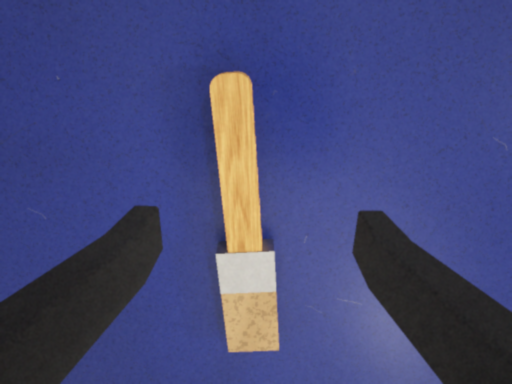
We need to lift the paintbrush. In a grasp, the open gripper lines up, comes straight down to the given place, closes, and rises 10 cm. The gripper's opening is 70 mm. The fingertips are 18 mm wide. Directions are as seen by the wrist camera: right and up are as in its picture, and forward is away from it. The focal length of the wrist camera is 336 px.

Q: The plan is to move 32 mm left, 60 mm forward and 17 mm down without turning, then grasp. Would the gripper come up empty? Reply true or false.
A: true

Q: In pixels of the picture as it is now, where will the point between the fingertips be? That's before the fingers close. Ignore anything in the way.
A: (196, 249)
